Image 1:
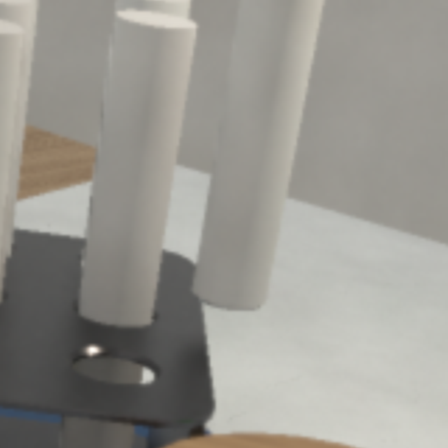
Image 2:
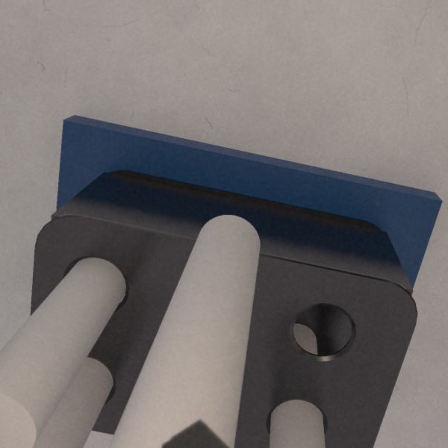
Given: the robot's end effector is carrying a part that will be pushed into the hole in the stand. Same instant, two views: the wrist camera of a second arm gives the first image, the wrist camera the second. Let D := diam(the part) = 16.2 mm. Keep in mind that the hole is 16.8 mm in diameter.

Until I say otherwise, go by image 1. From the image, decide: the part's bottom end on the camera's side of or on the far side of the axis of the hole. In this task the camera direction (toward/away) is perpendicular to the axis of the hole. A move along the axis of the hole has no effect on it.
far side
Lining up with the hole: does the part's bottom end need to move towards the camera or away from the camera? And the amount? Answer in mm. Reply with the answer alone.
towards, 32.8 mm
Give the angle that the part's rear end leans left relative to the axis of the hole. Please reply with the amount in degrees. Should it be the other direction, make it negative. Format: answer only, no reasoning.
0
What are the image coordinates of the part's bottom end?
[228, 299]
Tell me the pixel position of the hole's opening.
[114, 365]
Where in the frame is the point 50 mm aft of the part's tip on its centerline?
[270, 60]
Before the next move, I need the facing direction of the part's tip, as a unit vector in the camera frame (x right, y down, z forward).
[-0.14, 0.87, 0.48]
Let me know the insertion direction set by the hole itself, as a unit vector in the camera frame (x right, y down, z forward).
[-0.14, 0.87, 0.48]
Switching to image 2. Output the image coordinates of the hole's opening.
[322, 332]
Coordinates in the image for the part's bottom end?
[229, 243]
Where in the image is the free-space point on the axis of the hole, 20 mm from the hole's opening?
[326, 372]
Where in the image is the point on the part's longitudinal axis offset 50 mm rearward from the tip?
[202, 344]
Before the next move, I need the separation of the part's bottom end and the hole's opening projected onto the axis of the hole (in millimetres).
6.5 mm
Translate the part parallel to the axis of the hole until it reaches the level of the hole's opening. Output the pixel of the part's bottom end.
[231, 234]
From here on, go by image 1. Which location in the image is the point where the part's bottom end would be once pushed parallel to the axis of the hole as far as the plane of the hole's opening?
[223, 327]
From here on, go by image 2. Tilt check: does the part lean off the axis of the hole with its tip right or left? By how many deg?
0 degrees
